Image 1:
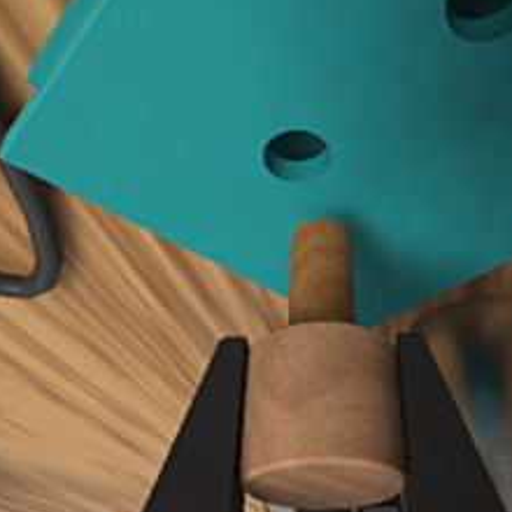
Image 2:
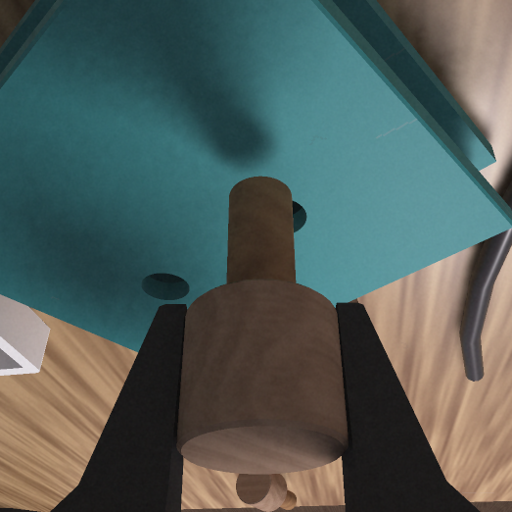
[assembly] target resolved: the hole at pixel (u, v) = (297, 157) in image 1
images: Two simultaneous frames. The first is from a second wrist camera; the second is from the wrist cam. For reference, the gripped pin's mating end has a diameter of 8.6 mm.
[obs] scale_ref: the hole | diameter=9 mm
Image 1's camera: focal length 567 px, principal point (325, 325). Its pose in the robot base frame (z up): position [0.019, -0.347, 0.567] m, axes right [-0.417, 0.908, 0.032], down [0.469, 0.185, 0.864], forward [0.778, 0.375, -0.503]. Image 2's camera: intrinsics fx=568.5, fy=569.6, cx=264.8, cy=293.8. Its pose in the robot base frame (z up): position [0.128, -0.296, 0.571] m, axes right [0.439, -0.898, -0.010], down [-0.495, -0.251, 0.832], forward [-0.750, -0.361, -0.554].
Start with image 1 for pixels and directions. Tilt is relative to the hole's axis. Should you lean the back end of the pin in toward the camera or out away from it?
away
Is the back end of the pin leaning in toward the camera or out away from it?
toward
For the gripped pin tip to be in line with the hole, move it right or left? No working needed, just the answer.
Left
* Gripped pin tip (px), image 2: (260, 198)
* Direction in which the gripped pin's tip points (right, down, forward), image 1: [-0.01, -0.85, 0.53]
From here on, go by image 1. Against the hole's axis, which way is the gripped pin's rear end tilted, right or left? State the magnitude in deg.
Left, 1°
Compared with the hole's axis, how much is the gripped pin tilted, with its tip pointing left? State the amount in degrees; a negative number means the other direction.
-1
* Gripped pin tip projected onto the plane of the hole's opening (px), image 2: (261, 169)
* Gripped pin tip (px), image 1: (321, 240)
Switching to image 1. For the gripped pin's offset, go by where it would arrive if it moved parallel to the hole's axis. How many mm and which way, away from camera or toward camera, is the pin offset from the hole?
10 mm away from the camera.
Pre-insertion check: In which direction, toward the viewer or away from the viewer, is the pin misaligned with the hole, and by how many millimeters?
Away from the viewer, 10 mm
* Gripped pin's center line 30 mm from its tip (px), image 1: (323, 444)
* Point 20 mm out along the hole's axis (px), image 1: (298, 284)
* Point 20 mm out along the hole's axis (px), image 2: (278, 327)
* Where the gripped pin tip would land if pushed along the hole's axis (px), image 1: (320, 210)
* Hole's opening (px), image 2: (278, 217)
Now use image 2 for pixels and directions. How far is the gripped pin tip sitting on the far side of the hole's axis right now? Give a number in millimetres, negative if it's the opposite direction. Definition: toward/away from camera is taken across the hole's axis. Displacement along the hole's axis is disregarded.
-10
